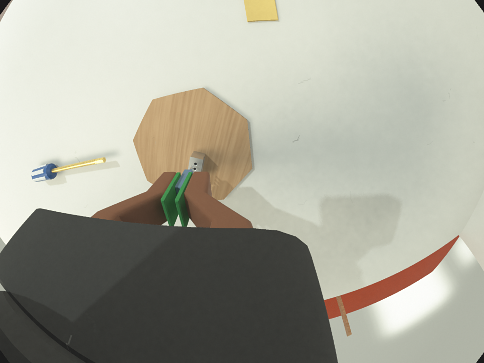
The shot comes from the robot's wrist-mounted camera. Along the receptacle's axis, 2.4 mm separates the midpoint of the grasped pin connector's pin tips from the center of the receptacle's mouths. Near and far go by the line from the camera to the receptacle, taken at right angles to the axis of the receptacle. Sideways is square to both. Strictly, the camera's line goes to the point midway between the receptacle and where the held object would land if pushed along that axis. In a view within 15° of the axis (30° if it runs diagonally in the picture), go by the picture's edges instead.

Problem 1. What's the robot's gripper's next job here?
Roll the grasped pin connector 16° clockwise, as seen from its tail end. Then guide it straight in.
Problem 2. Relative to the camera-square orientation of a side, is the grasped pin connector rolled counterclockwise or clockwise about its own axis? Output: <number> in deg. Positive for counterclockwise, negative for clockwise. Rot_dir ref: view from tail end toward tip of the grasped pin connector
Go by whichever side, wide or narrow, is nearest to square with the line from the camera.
30
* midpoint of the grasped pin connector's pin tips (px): [193, 171]
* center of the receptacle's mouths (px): [194, 169]
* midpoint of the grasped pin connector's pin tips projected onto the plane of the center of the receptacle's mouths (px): [194, 169]
